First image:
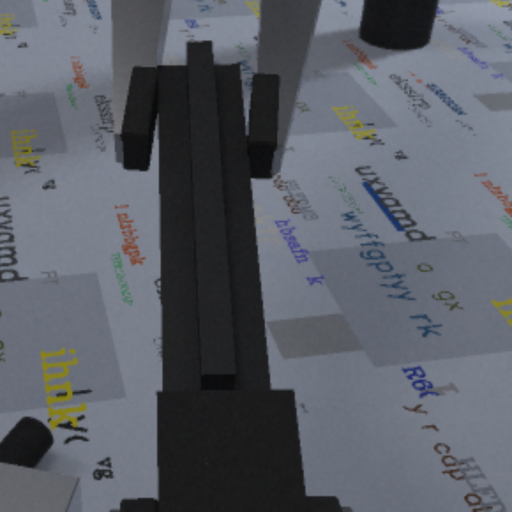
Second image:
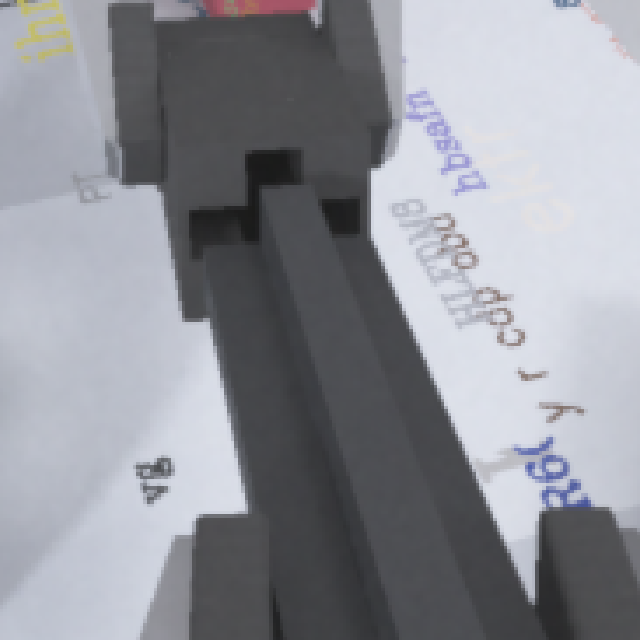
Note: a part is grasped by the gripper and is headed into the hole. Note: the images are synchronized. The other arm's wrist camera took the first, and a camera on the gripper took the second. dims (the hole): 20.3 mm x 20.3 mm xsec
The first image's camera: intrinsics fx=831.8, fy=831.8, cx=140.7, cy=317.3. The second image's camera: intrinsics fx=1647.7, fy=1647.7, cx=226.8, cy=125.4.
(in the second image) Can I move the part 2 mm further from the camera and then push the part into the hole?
Not yet. That move goes the wrong way. Shift the part 2 mm nearer to the camera. Then push it straight in.
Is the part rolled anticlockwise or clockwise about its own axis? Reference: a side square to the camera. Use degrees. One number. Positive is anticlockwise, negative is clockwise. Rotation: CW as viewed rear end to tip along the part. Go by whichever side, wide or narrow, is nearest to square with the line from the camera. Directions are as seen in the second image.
-14.7
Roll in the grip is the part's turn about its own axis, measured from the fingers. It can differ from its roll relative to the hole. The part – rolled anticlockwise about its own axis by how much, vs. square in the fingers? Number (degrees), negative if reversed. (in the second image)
0.0
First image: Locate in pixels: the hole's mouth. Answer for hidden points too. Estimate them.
[221, 420]
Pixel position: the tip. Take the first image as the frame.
[216, 400]
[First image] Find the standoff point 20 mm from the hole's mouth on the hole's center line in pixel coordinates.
[216, 324]
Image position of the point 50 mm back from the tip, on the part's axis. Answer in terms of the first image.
[204, 192]
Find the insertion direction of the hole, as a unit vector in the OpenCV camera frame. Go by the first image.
[0.00, 0.84, -0.54]
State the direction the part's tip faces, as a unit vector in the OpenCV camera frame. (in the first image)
[0.00, 0.84, -0.54]
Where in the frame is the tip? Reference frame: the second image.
[286, 263]
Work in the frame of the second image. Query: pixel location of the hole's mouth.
[275, 229]
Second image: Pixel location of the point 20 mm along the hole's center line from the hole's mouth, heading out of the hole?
[300, 309]
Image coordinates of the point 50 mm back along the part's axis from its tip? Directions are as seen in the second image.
[366, 517]
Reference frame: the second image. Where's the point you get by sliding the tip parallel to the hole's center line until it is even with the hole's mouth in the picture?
[281, 244]
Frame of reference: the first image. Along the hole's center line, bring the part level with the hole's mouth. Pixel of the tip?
[217, 425]
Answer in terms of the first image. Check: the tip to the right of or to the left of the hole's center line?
Left
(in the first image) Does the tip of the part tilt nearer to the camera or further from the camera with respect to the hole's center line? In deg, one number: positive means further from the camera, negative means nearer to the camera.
0.0
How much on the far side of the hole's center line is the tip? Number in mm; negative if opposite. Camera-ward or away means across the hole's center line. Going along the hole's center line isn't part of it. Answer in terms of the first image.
2
